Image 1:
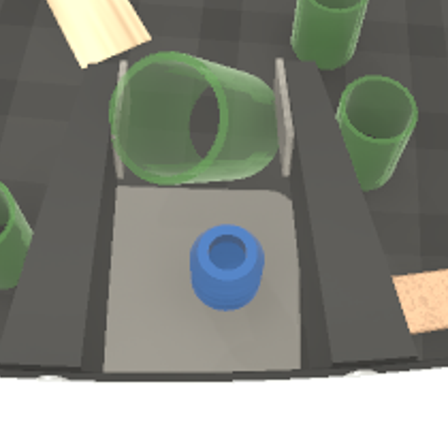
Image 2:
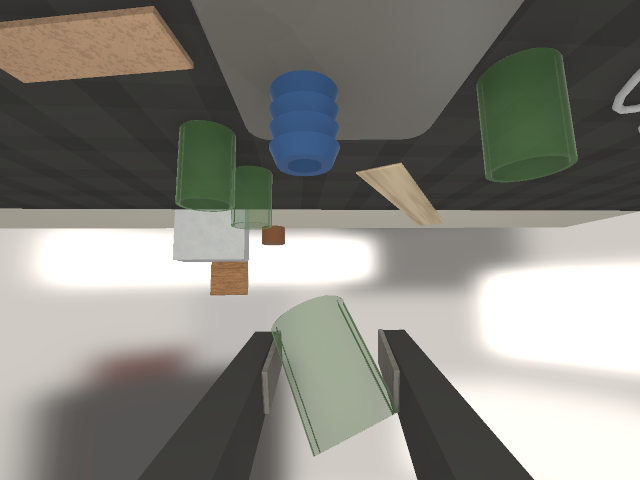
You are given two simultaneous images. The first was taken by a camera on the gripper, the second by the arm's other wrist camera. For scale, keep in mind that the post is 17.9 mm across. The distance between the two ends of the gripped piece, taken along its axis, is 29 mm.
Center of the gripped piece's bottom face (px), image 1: (232, 125)
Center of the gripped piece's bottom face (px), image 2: (308, 316)
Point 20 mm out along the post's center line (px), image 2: (305, 245)
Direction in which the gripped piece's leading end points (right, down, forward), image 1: [0.37, 0.12, 0.92]
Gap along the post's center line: 38.1 mm
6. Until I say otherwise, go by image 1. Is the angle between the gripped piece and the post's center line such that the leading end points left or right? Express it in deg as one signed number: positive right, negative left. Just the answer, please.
21
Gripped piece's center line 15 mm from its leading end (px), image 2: (330, 369)
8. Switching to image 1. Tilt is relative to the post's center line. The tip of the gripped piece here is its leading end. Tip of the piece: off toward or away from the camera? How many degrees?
Away, 29°
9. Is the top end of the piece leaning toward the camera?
Yes
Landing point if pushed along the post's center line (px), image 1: (227, 203)
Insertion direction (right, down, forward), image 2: [-0.02, -0.99, 0.15]
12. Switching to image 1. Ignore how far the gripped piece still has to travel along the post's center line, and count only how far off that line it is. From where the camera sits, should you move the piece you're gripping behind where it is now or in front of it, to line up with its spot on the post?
In front
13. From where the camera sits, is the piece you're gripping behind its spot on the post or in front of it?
Behind
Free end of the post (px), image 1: (227, 252)
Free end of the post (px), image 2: (304, 166)
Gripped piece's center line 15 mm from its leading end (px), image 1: (201, 121)
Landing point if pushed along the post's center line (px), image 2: (306, 182)
